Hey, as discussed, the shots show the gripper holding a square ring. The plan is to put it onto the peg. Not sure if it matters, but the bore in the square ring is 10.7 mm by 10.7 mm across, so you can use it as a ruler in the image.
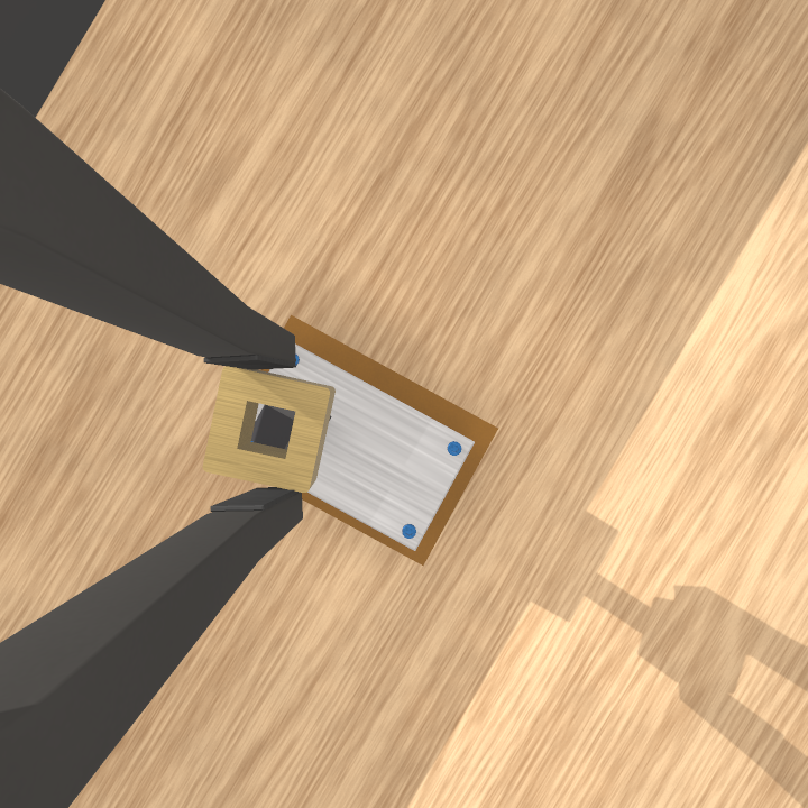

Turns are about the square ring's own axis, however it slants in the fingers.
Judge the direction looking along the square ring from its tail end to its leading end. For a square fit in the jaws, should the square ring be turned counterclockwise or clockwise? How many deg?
counterclockwise, 15 deg

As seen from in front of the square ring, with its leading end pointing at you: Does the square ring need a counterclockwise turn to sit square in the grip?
no

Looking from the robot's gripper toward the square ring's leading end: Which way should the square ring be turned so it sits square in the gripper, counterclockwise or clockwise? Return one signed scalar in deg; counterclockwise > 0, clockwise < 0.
15
